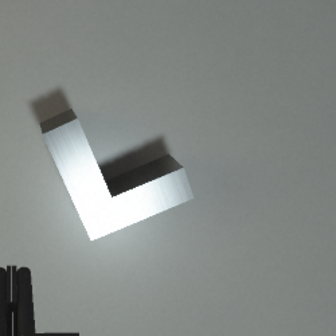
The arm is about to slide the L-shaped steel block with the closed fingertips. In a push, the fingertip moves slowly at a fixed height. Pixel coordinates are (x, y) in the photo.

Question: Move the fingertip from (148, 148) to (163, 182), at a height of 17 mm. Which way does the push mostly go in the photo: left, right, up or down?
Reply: down

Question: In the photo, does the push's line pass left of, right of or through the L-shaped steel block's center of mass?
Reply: Right of it

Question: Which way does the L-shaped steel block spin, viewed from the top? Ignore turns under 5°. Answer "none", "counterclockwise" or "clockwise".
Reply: clockwise
